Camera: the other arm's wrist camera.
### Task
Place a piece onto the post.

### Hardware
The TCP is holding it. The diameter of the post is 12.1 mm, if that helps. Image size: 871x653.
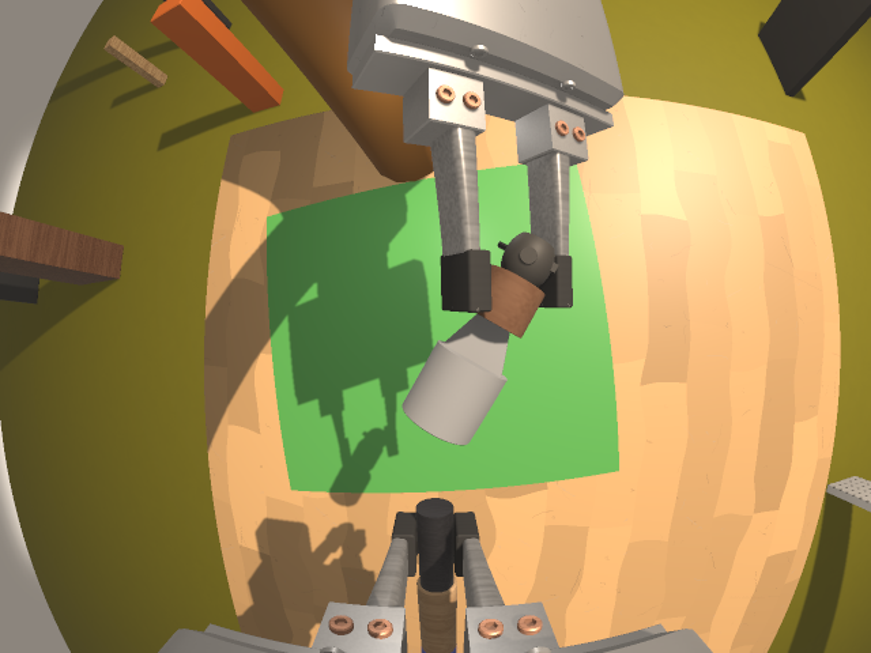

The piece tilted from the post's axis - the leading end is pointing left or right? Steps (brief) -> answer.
Leading end at [435, 423]
50 mm back along its center line: [518, 277]
If it were straight, that would be at [431, 255]
The difference has a component of 86.7 px right
At about 3.44 px/mm, that's 86.7 / 3.44 = 25.2 mm
Its back end leans asin(25.2 / 50) = 30° that way, so its leading end points left
Answer: Left
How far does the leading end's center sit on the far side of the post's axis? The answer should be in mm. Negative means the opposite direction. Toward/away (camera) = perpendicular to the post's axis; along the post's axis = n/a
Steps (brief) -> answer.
Leading end at [435, 423], post at [434, 507]
Gap along the axis ≈ 27.8 mm
Pushed straight on, it lands at [437, 501]
Its miss has a component of 6.0 px farther from the camera
Scale that way ≈ 1.6 px/mm
Offset = 6.0 / 1.6 = 3.8 mm
Answer: 3.8
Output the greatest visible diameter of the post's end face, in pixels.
38
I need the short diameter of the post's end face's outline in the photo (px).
20
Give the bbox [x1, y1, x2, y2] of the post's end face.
[415, 497, 453, 517]
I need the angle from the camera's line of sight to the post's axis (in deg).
57
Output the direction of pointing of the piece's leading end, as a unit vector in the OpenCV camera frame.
[-0.49, 0.87, 0.07]
